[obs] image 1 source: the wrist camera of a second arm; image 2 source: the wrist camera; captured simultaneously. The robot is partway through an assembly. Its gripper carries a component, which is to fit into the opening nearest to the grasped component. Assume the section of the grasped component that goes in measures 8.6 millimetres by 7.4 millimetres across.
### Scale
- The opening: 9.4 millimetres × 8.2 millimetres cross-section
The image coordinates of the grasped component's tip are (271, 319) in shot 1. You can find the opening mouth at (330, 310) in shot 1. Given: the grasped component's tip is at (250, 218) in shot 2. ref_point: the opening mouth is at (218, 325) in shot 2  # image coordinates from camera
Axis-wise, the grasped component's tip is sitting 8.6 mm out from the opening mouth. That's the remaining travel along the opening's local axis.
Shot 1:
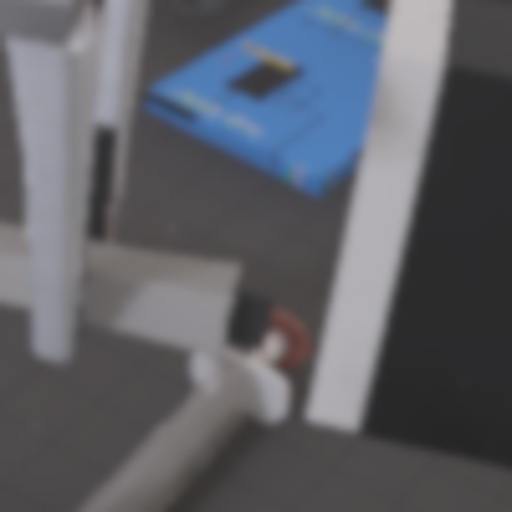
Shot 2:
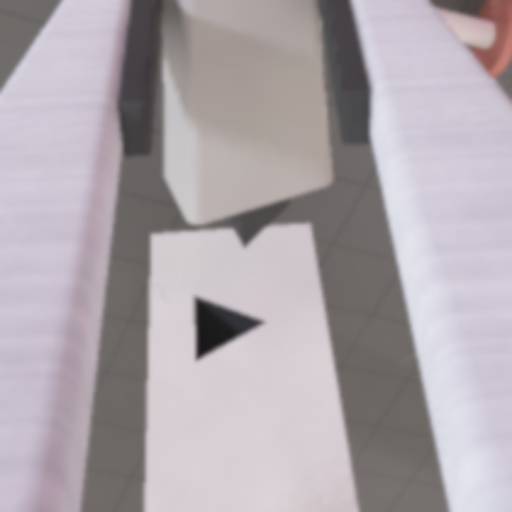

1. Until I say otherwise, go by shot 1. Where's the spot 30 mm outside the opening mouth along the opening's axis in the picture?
(134, 268)
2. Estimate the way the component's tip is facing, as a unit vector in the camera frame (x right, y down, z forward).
[0.96, 0.21, -0.20]
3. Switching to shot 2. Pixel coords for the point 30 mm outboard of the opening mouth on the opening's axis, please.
(207, 109)
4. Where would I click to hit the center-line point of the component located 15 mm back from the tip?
(245, 113)
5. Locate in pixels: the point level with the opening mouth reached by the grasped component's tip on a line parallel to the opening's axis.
(251, 273)
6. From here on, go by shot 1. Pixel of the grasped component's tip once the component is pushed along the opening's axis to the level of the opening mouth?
(326, 331)
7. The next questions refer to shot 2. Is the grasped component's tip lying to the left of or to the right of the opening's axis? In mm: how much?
4.0 mm right
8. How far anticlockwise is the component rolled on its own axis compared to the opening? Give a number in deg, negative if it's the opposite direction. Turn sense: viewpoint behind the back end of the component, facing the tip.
+18
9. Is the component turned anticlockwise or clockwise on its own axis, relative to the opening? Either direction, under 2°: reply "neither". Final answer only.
anticlockwise
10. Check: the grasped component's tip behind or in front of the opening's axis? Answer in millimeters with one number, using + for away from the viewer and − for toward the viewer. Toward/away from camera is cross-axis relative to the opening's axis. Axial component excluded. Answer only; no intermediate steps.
+7.5
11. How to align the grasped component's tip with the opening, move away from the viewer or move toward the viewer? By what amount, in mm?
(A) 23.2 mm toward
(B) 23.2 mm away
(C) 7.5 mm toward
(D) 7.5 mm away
C
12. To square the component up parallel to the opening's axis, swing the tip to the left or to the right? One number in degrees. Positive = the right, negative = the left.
-1
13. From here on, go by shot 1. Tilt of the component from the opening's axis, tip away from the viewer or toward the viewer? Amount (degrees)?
1° away
